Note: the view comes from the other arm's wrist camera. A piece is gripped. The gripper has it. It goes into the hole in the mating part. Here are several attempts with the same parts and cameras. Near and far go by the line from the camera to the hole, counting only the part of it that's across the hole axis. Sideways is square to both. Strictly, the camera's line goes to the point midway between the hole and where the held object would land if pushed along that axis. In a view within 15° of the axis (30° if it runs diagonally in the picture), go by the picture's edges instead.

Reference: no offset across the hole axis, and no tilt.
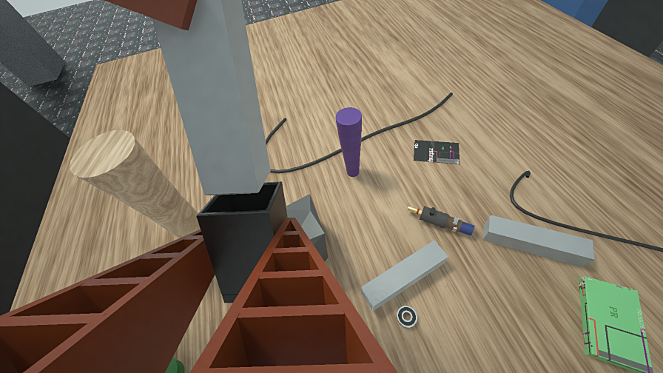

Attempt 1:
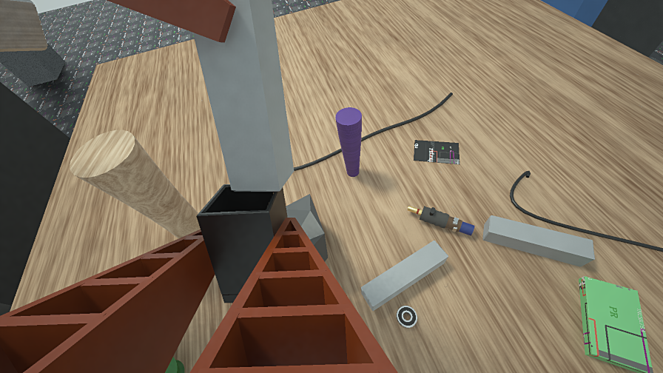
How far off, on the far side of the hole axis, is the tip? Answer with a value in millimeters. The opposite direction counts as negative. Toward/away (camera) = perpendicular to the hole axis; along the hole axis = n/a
4.8

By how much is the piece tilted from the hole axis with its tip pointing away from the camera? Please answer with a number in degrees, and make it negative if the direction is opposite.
0

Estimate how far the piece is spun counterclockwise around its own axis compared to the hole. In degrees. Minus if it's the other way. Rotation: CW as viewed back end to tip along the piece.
-8

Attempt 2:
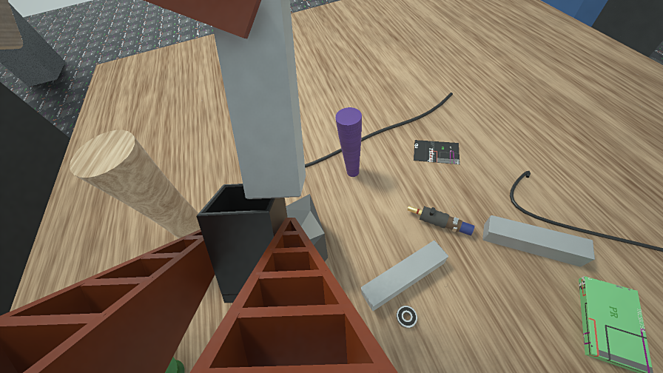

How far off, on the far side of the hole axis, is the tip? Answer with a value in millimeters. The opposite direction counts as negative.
-4.7

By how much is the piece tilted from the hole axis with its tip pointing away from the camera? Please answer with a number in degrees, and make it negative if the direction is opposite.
-2

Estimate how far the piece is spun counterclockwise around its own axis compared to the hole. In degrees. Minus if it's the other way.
0

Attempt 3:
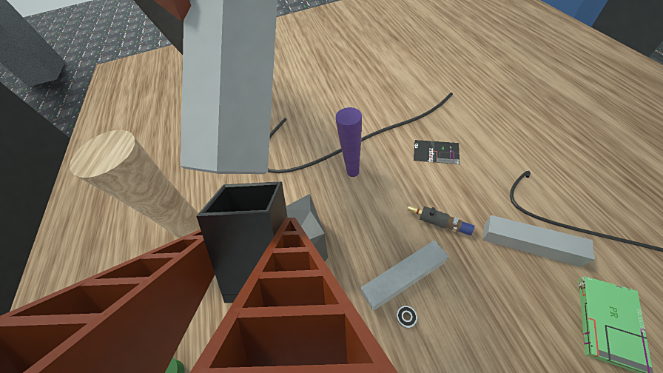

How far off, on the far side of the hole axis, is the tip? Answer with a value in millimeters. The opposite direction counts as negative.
-10.0

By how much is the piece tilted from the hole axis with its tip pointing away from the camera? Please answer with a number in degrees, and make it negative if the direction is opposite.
-16

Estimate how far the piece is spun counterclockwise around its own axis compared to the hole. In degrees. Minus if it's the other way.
-33

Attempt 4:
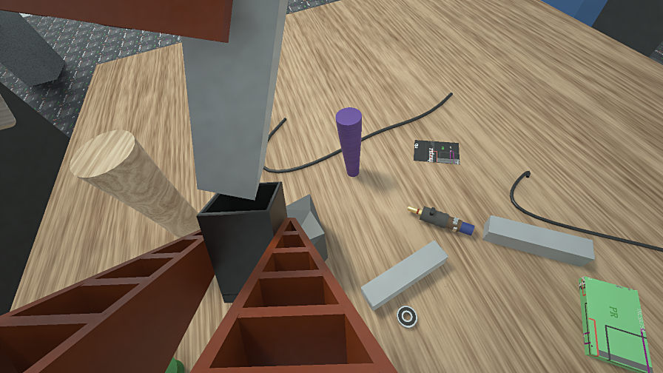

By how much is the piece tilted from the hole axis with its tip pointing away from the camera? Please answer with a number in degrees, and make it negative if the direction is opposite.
27

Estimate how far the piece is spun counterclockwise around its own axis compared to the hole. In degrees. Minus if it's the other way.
2

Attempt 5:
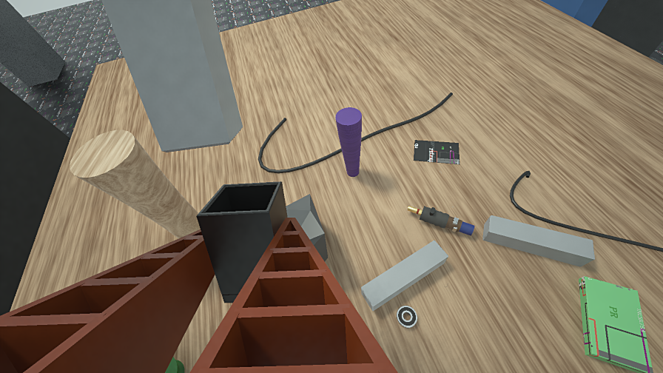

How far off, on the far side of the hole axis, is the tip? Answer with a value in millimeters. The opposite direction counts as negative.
-7.8

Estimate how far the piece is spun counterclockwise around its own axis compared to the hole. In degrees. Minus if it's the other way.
6

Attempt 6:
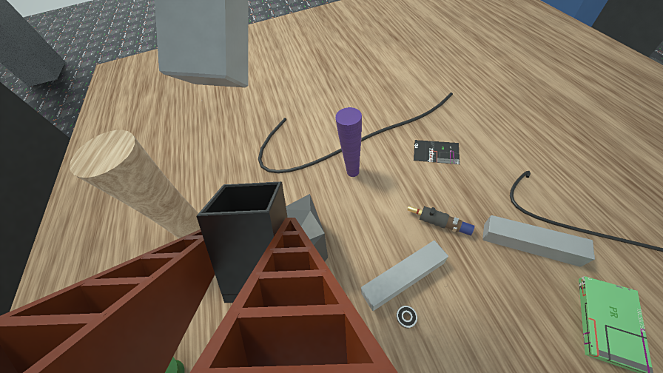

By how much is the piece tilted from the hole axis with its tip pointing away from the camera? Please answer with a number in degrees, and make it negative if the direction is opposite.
-10

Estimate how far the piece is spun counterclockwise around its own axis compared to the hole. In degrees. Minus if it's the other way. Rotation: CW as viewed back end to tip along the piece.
-1

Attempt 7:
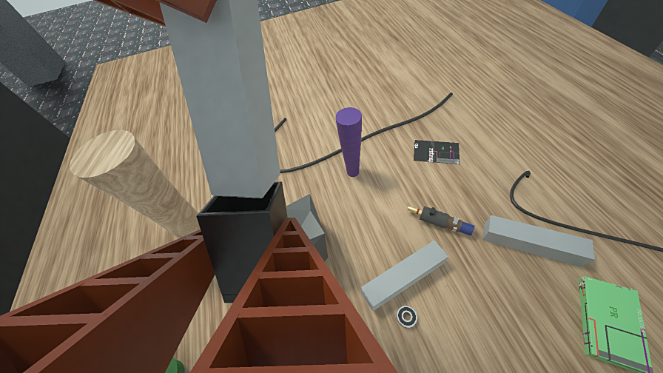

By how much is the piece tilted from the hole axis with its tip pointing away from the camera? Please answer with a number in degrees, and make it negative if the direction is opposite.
2

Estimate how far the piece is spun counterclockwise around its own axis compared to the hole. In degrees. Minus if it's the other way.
-8
